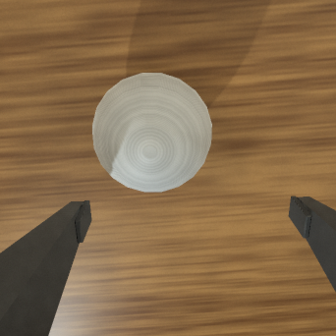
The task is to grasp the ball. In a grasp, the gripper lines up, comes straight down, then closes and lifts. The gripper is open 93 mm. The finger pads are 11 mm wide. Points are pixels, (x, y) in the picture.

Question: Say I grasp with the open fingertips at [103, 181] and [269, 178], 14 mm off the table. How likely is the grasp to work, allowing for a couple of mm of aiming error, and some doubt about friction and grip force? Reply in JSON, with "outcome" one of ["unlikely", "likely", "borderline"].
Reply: {"outcome": "unlikely"}
